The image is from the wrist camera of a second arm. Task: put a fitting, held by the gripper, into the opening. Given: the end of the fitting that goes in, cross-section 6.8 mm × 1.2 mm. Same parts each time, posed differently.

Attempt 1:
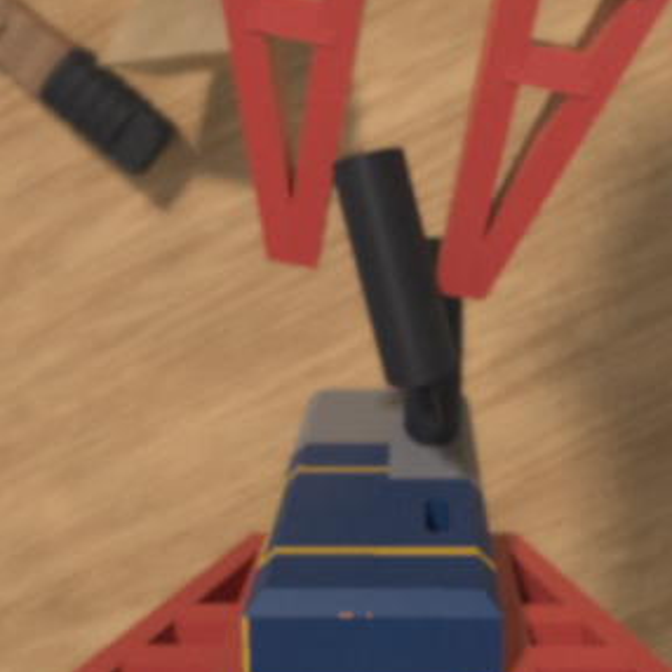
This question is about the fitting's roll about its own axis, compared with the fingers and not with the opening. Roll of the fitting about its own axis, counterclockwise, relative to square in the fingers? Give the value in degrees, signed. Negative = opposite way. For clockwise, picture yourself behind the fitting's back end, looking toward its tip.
-3
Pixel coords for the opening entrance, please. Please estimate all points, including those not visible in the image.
(437, 515)
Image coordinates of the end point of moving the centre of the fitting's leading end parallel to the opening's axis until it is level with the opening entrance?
(434, 498)
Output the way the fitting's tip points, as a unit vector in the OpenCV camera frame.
[0.24, 0.96, 0.11]

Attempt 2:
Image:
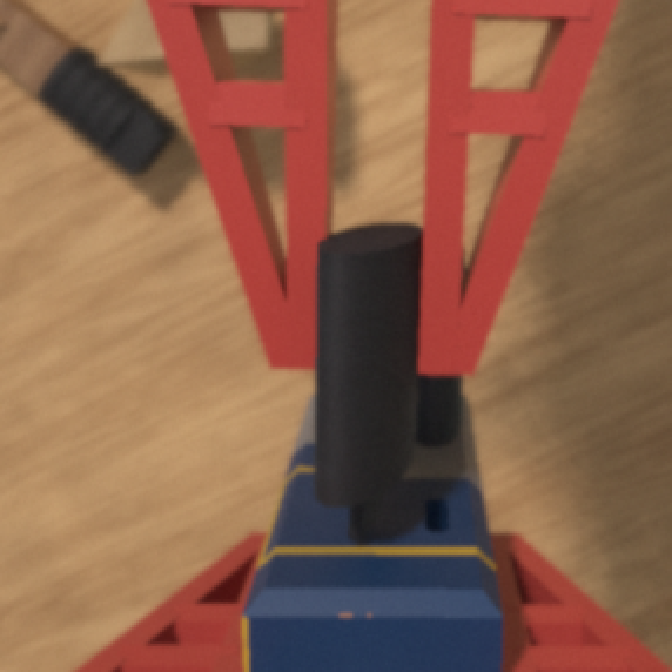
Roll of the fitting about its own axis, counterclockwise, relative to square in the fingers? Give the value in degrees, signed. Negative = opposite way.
-16
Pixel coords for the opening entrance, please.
(437, 515)
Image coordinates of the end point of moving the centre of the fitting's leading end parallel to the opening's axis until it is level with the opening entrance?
(365, 537)
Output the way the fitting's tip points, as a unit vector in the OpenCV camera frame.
[-0.03, 0.97, 0.25]

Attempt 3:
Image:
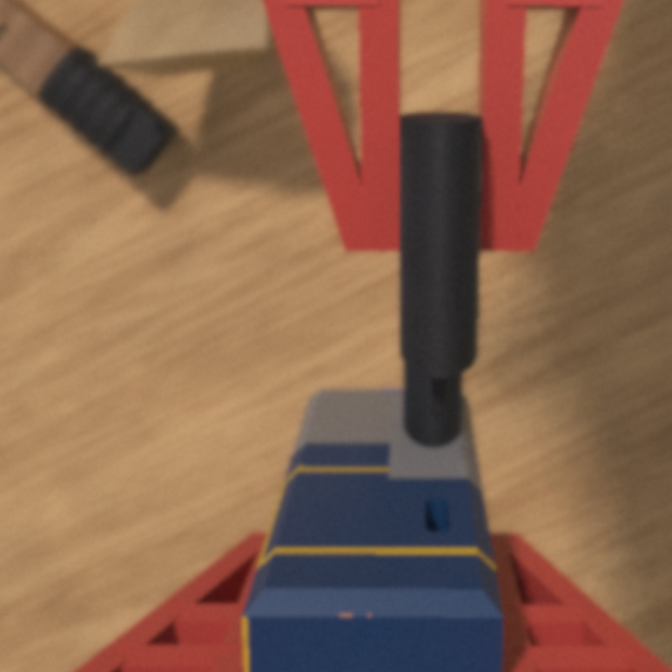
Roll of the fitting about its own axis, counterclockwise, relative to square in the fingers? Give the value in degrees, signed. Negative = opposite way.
0
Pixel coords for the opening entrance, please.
(437, 515)
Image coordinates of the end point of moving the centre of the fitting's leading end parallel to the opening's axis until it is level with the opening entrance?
(437, 515)
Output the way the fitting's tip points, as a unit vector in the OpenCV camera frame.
[0.00, 0.97, 0.26]

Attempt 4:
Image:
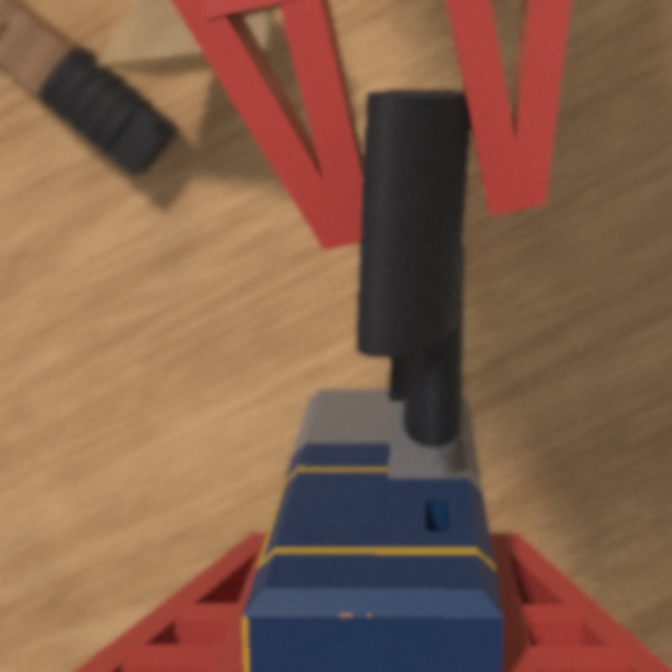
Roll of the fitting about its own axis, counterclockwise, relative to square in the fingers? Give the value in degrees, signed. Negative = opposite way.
-18
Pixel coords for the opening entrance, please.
(437, 515)
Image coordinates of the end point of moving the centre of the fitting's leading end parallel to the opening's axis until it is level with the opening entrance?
(405, 521)
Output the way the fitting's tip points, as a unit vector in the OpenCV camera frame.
[-0.05, 0.96, 0.27]

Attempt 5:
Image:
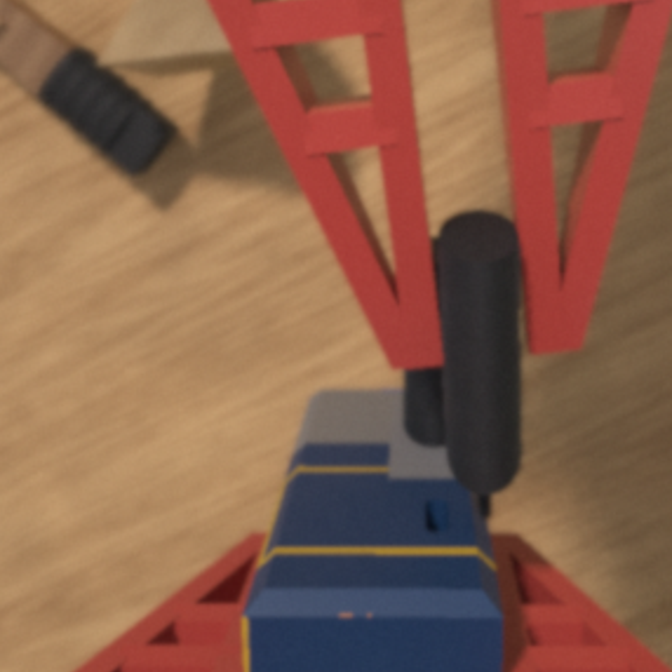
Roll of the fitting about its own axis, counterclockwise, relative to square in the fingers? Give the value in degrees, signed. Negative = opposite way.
-2
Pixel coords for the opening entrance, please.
(437, 515)
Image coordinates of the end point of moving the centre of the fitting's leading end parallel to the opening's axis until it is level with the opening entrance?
(484, 509)
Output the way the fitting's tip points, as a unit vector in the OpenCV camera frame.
[0.05, 0.94, 0.34]

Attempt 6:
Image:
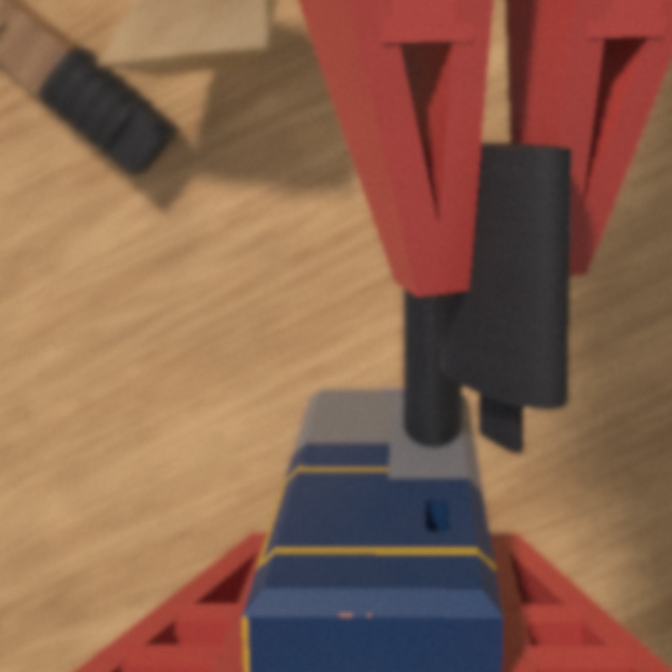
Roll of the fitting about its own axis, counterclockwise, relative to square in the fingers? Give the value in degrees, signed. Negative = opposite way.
0
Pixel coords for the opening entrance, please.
(437, 515)
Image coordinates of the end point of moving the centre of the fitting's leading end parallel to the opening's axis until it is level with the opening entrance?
(498, 529)
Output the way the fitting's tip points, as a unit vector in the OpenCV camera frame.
[0.02, 0.97, 0.23]

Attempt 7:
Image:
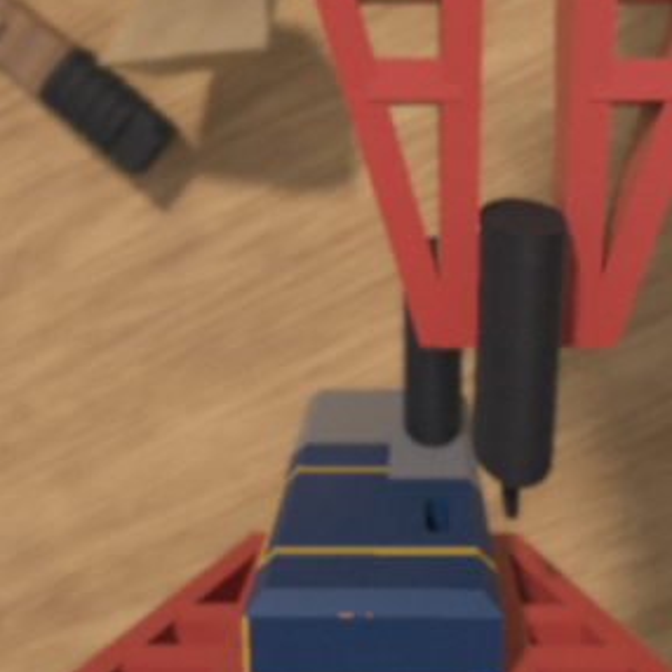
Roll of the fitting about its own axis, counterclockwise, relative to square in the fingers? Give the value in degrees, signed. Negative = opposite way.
0
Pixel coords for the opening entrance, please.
(437, 515)
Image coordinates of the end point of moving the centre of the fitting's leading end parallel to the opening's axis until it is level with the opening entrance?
(508, 532)
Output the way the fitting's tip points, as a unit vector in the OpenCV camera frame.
[-0.02, 0.96, 0.29]
